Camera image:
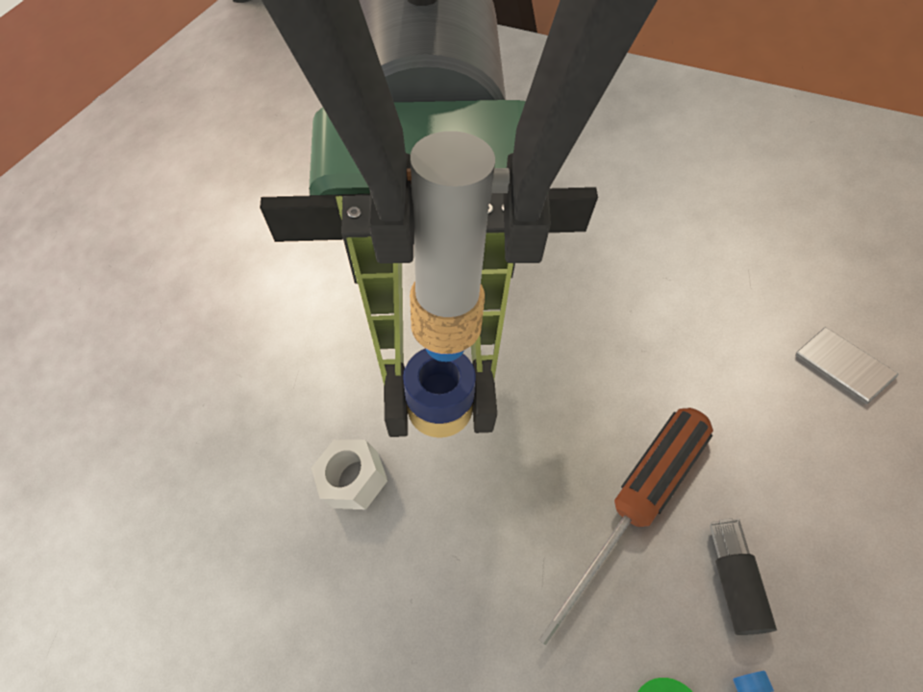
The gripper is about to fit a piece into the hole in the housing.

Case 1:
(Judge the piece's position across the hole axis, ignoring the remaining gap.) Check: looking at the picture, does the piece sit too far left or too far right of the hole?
Too far right
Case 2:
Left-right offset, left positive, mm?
-2.0 mm
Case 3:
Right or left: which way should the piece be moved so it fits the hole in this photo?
left
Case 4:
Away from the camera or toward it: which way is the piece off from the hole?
away
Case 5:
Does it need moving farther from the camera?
No.
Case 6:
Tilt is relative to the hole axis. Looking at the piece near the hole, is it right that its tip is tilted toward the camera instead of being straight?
Yes
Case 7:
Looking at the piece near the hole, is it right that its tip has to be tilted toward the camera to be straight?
No
